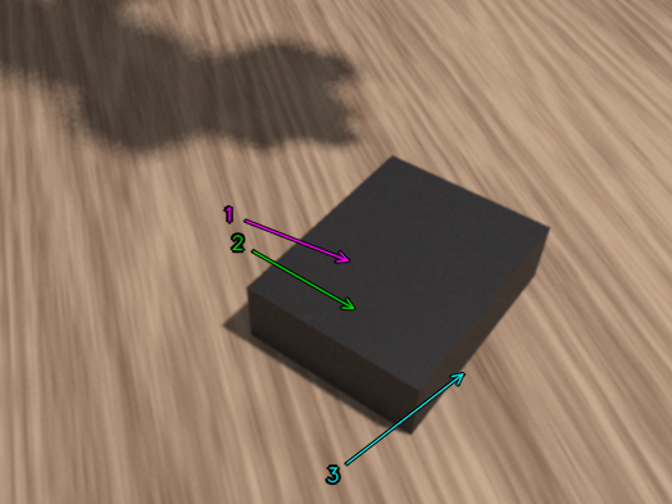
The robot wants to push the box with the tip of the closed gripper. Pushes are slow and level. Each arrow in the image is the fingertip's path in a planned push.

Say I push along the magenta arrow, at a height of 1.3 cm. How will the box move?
It slides along with almost no turn.
